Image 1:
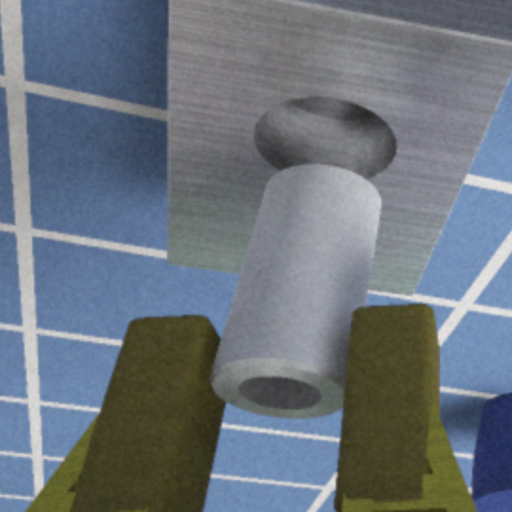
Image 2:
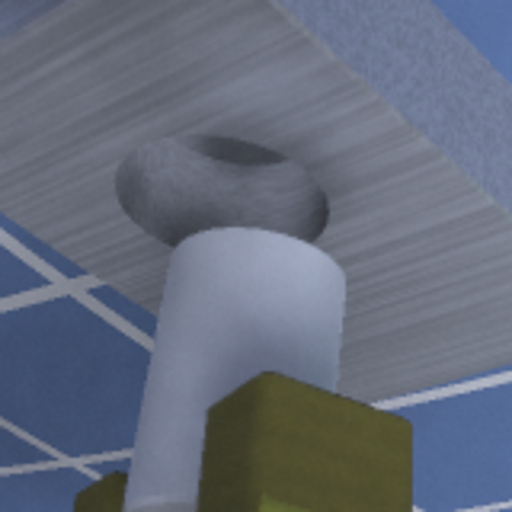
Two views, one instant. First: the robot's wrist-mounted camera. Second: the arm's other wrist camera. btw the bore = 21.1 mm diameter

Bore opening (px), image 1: (325, 143)
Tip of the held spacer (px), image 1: (323, 198)
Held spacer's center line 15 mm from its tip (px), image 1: (301, 300)
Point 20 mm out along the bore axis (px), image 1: (301, 273)
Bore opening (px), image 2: (220, 203)
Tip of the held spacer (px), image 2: (258, 275)
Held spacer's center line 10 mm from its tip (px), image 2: (244, 368)
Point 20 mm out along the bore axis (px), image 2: (191, 387)
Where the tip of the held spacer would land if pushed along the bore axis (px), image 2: (265, 224)
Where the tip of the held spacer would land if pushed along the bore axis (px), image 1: (329, 164)

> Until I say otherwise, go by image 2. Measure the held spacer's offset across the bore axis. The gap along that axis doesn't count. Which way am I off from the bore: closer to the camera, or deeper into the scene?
Deeper into the scene.

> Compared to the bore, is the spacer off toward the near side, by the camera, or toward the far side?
Toward the far side, 2 mm.

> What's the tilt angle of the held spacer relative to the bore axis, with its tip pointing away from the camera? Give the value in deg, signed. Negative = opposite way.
-2

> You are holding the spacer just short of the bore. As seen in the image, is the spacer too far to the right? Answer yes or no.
Yes

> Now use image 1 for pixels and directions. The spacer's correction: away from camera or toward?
Toward the camera.

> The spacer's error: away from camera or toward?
Away from the camera.
